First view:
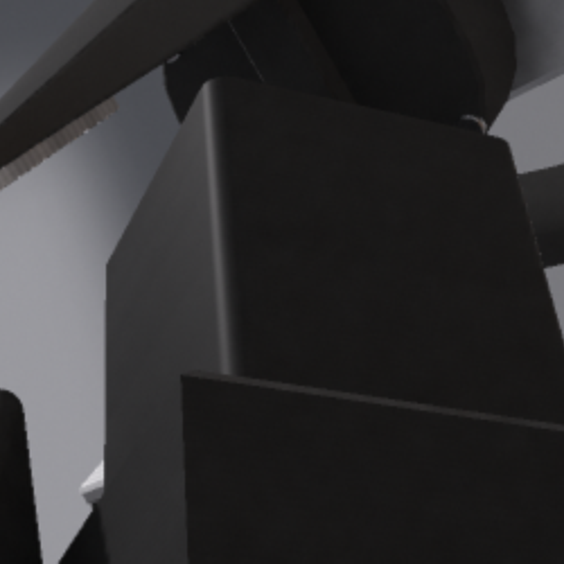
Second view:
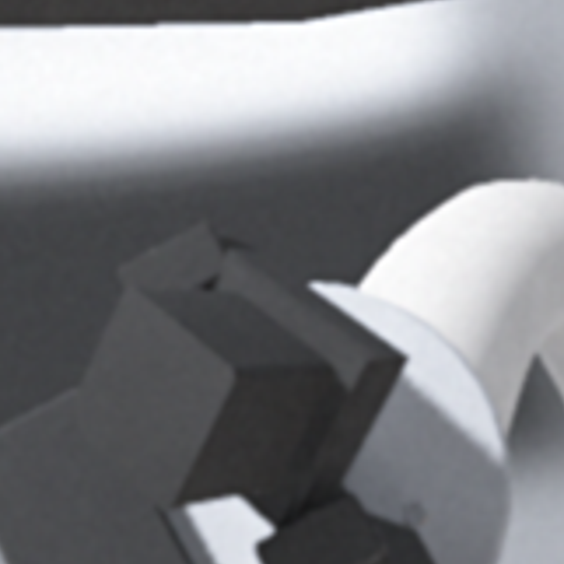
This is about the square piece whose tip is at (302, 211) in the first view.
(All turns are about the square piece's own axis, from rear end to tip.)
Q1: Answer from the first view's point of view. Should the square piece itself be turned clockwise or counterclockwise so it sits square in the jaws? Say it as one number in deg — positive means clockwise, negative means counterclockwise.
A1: -25.7
